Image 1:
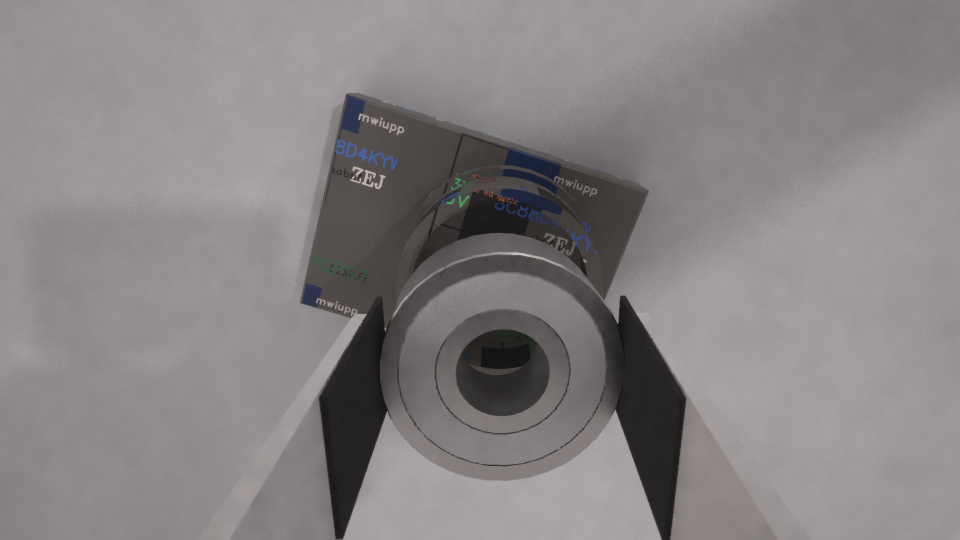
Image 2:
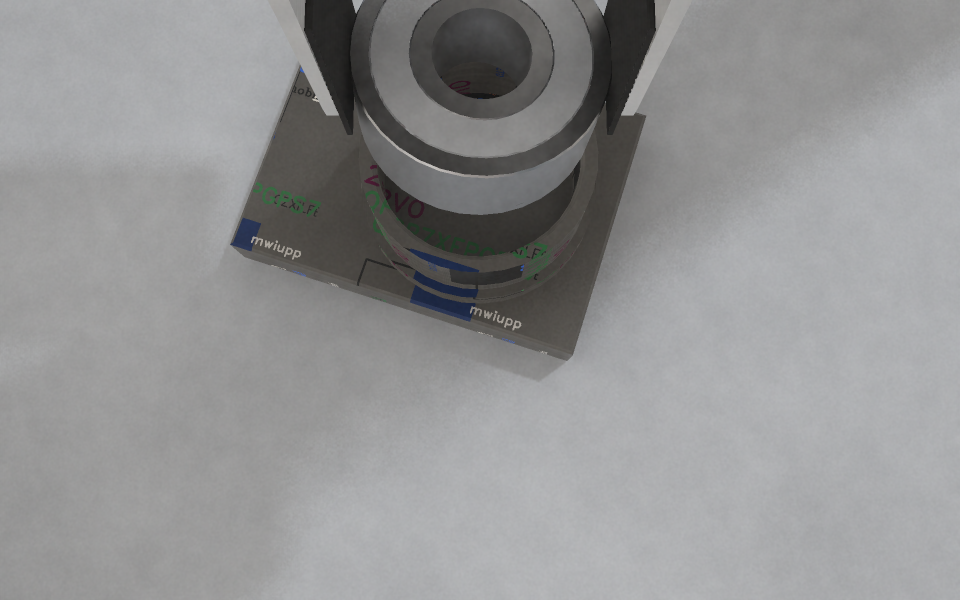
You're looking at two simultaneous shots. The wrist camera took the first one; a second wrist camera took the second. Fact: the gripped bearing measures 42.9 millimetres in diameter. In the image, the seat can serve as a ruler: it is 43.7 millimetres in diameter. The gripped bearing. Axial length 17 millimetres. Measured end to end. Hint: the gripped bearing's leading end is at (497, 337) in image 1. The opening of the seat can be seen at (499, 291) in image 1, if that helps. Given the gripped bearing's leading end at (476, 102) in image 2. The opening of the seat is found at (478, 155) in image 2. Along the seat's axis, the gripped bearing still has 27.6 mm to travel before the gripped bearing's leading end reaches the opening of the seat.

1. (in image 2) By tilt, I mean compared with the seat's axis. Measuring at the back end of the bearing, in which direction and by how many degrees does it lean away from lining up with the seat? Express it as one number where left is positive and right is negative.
-3°

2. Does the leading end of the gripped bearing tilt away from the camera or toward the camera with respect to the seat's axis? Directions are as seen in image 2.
Toward

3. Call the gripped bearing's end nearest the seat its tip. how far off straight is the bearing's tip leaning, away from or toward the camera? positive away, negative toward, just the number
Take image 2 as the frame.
-3°
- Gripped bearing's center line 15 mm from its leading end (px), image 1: (502, 368)
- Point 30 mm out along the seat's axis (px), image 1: (499, 342)
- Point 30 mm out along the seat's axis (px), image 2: (478, 97)
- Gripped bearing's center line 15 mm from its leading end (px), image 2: (481, 60)
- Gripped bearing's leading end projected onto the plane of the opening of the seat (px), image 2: (477, 155)
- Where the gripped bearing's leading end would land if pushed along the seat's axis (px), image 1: (497, 291)

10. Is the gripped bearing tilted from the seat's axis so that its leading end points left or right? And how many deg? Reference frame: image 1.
Left, 3°

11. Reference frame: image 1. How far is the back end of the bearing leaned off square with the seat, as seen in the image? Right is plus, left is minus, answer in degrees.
3°

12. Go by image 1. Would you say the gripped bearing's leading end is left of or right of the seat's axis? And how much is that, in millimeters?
0 mm
